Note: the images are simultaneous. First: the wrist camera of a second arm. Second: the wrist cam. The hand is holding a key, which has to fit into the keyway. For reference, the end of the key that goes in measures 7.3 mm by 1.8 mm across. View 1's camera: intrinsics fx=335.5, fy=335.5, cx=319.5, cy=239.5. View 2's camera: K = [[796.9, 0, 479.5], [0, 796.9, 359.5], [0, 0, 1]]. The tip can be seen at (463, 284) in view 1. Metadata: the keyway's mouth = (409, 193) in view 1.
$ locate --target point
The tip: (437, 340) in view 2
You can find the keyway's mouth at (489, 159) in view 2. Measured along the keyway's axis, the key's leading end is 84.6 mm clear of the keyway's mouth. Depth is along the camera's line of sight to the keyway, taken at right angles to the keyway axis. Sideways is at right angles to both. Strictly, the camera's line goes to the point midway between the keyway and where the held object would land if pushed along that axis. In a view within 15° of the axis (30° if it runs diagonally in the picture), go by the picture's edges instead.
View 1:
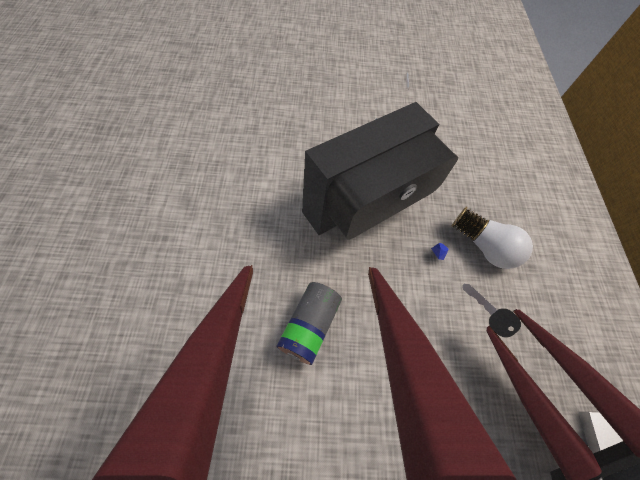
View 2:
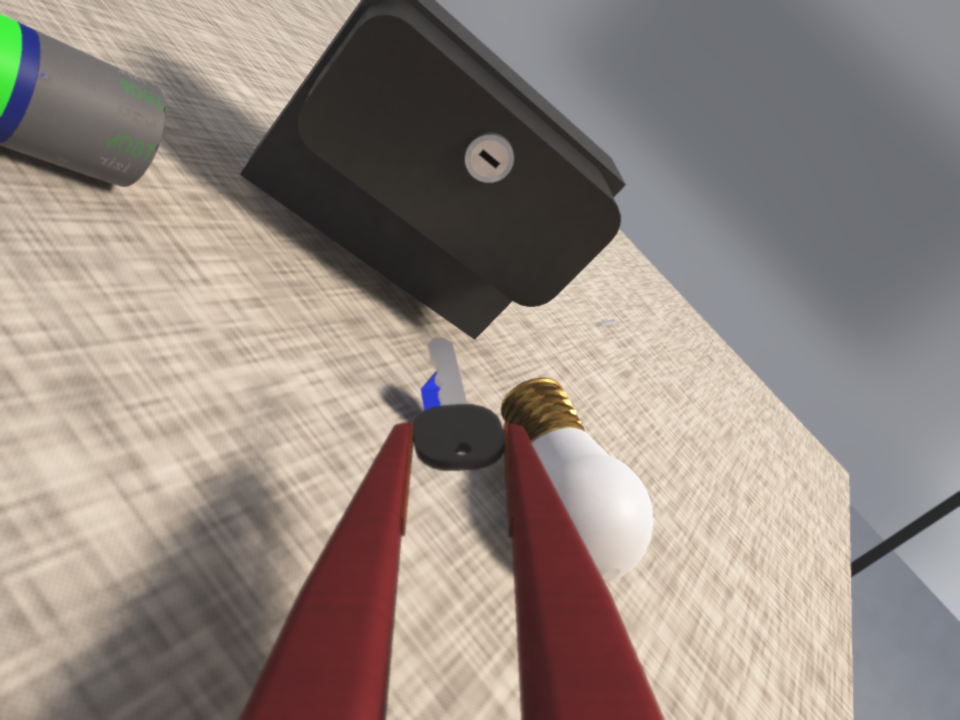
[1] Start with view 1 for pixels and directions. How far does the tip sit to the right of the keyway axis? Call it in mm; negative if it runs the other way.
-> -16.0
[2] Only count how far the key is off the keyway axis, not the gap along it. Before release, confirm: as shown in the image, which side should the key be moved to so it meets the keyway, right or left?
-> Right
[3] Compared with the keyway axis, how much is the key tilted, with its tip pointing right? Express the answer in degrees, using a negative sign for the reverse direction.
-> -7
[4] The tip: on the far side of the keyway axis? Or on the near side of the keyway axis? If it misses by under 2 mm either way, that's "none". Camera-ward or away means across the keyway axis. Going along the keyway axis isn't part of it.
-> far side
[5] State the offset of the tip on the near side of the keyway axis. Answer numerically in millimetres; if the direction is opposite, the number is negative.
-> -23.2
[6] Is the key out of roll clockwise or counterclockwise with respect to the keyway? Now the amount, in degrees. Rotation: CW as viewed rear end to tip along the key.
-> 39° counterclockwise
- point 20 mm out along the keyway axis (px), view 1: (424, 210)
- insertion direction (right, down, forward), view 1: [-0.55, -0.76, 0.35]
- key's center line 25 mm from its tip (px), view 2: (449, 394)
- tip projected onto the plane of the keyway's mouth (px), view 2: (438, 217)
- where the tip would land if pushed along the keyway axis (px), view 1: (399, 210)
